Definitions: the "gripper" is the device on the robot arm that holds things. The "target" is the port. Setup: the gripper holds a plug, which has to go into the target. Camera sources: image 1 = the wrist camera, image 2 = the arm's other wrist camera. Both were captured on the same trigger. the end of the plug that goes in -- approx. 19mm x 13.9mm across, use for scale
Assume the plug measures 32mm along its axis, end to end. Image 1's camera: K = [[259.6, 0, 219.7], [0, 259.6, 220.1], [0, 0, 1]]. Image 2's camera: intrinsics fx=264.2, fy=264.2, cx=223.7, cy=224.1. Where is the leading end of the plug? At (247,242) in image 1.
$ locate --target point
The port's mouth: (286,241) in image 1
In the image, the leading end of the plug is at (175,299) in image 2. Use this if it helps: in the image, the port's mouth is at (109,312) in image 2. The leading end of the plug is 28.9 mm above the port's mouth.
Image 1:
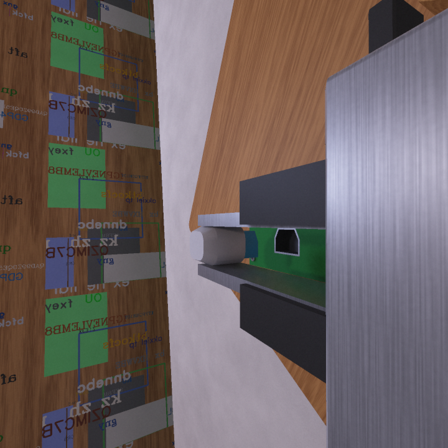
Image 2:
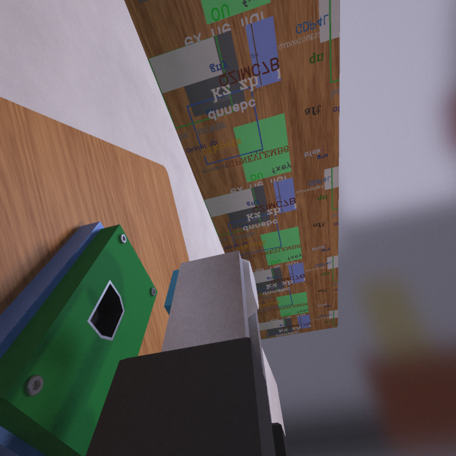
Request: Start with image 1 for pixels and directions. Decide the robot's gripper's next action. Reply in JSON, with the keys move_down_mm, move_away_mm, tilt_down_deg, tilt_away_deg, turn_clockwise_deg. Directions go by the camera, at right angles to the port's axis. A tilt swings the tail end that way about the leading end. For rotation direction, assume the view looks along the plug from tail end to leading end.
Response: {"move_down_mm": 0.0, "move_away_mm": 0.0, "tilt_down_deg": 0, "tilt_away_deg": 0, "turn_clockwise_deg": 0}
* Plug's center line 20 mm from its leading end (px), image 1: (216,244)
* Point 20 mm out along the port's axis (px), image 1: (260,242)
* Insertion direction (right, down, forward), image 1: [0.87, 0.00, 0.49]
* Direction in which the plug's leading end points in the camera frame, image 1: [0.87, 0.00, 0.49]
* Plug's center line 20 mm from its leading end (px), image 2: (223,290)
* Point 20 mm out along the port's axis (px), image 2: (154,303)
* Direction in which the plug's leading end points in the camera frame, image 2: [-0.96, 0.22, 0.15]
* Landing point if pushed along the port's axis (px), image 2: (109,312)
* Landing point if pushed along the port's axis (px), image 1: (286,241)
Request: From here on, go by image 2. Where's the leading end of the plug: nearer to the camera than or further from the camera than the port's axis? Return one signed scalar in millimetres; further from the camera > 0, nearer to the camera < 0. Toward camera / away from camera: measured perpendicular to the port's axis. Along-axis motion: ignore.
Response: 0.0
